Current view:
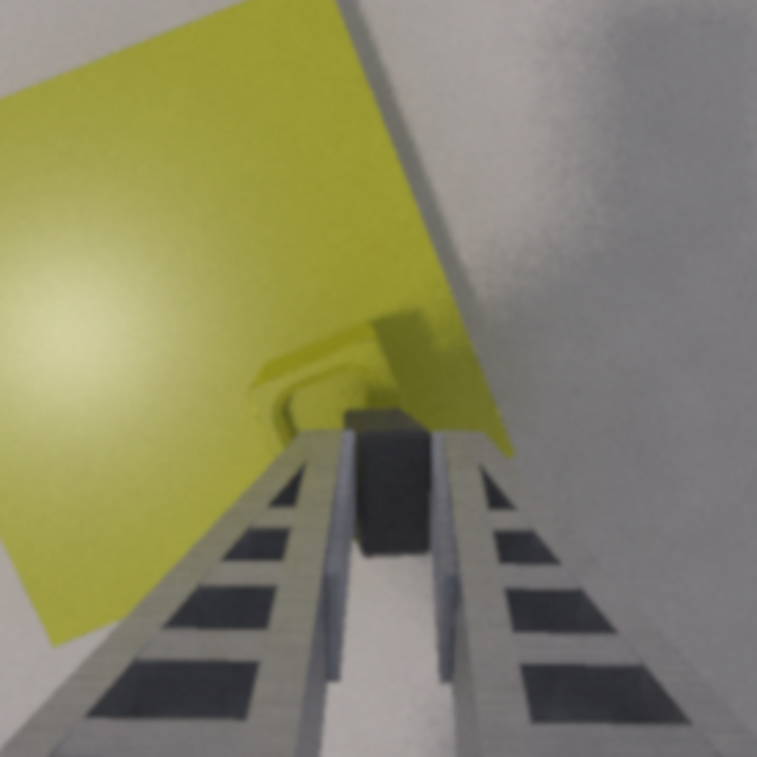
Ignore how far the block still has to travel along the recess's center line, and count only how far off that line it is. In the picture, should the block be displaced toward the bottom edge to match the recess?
No
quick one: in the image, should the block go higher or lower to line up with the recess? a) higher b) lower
a
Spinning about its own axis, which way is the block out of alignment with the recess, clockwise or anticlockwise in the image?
It's out clockwise.
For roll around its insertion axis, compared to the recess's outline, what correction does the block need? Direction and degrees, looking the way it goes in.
Counterclockwise 22°
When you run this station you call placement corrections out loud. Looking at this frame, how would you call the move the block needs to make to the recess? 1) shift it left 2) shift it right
1
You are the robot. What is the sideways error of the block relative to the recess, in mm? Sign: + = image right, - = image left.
+4 mm
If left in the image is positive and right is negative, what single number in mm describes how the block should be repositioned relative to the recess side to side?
+4 mm
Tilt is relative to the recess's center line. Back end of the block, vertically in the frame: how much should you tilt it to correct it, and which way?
3°, down
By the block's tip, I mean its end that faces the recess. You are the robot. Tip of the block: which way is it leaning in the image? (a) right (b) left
b
